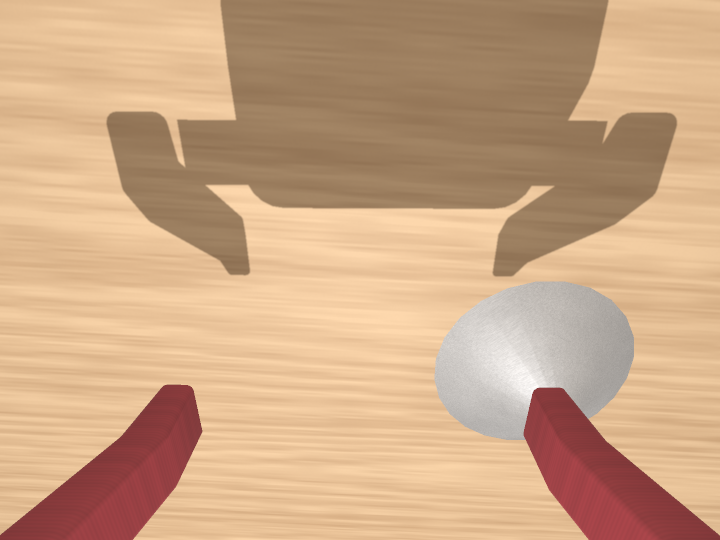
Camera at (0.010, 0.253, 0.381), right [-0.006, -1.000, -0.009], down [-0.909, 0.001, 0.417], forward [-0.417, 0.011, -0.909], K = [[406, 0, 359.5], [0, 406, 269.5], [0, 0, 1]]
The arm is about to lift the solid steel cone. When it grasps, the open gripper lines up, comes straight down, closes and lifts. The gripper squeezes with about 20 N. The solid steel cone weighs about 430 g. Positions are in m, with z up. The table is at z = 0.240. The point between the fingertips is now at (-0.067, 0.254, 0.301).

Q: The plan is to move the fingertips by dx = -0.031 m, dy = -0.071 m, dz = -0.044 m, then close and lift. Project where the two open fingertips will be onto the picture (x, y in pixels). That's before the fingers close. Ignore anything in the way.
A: (437, 389) and (658, 390)

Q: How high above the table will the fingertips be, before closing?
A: 0.017 m

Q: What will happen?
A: It slips out of the fingers as they lift.

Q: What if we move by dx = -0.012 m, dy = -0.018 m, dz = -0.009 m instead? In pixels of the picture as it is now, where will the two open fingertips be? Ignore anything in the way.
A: (279, 420) and (573, 422)

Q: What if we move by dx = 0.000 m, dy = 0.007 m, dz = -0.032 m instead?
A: (212, 339) and (469, 341)

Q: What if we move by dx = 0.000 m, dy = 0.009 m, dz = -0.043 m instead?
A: (218, 322) and (458, 323)

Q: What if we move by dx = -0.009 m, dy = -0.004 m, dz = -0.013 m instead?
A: (233, 401) and (521, 403)

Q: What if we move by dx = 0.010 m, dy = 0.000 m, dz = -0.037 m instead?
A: (234, 306) and (491, 307)

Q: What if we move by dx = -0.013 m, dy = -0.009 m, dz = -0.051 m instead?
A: (275, 341) and (496, 342)
